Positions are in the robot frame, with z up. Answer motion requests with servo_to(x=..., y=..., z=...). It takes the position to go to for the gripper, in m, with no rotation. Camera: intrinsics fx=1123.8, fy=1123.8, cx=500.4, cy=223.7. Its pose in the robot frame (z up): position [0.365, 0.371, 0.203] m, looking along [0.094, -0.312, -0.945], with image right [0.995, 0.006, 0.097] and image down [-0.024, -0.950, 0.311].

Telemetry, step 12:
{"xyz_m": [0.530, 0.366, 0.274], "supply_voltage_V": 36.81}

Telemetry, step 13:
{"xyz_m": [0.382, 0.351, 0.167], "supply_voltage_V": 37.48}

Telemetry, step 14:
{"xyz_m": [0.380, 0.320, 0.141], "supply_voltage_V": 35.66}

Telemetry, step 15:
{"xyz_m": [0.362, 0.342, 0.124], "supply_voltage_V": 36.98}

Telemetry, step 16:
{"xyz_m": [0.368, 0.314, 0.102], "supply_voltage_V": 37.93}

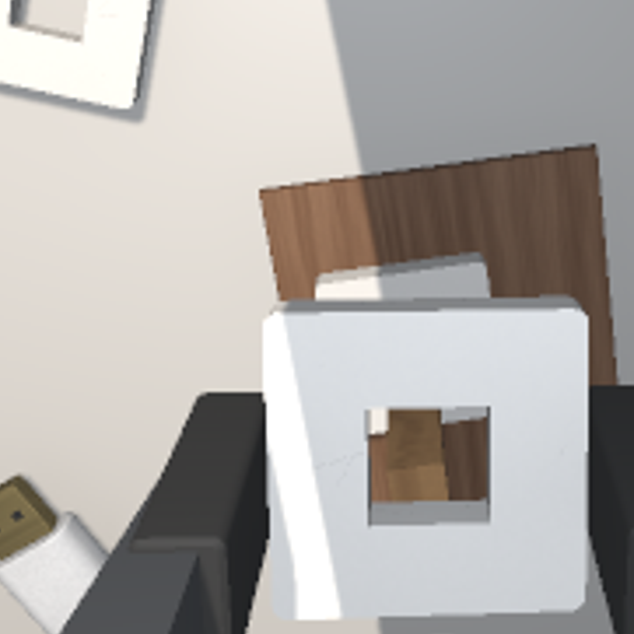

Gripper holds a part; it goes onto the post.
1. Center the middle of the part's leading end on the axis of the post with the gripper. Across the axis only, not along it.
servo_to(x=0.368, y=0.285, z=0.102)
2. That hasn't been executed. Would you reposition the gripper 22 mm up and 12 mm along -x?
servo_to(x=0.356, y=0.314, z=0.124)
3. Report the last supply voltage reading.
37.93 V
